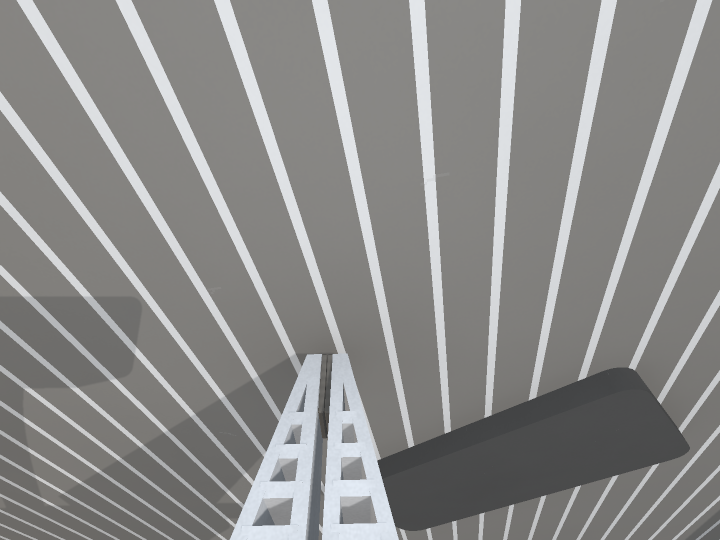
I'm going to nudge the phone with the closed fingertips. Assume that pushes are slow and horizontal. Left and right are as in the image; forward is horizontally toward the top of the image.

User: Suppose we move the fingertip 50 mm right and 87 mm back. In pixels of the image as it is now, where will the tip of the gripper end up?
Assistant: (448, 479)

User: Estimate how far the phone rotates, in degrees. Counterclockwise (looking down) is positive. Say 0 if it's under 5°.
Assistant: 26

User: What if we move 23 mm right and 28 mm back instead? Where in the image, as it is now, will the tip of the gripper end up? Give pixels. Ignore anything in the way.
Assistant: (397, 414)
